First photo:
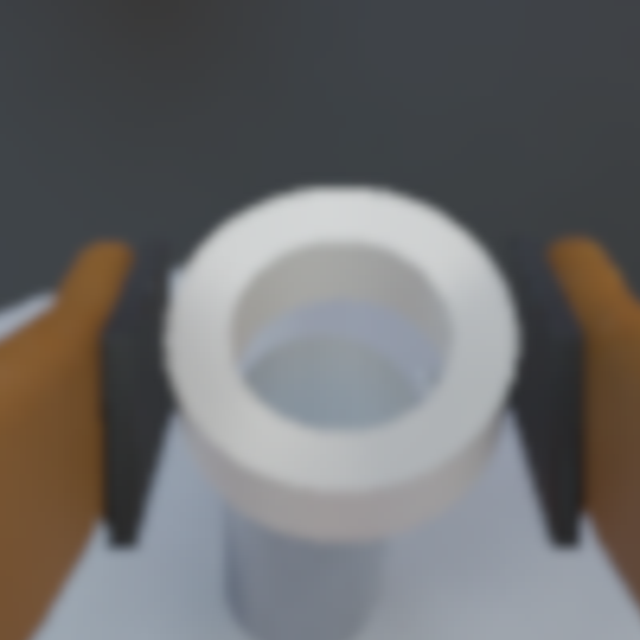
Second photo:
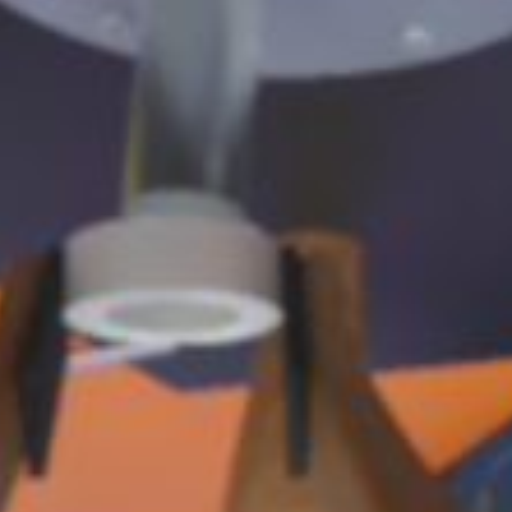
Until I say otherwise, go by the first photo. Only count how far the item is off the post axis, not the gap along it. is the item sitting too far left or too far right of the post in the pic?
too far right

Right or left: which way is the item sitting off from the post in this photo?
right

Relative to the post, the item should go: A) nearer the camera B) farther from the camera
A

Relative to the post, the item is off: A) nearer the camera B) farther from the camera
B

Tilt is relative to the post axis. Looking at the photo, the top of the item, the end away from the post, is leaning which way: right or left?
left

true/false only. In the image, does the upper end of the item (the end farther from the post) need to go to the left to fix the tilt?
false

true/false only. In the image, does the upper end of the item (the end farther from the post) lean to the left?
true

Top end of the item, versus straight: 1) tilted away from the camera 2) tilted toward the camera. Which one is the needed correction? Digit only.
2
